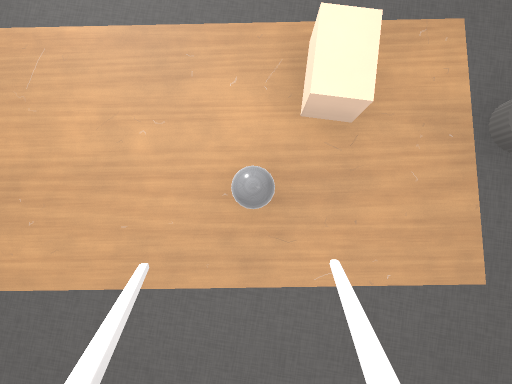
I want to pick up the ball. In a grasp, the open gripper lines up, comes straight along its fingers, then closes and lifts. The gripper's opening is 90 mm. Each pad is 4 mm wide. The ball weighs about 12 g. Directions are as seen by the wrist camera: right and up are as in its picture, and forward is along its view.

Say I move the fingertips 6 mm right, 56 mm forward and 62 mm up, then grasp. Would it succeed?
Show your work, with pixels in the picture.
Open fingertips: [188, 156] and [317, 153]
Their height above the table: 40 mm
Way in: clear.
Between the pads: nothing. They close 13 mm to the side of it.
Answer: No.

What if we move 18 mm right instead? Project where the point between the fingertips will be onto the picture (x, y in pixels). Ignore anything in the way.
[274, 263]

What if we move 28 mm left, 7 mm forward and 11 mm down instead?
[187, 281]

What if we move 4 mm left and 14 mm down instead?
[230, 292]

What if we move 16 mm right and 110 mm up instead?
[271, 41]

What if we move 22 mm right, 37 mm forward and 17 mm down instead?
[277, 275]

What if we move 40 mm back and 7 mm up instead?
[232, 272]

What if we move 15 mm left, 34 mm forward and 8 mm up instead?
[217, 237]

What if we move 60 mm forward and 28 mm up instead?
[244, 203]
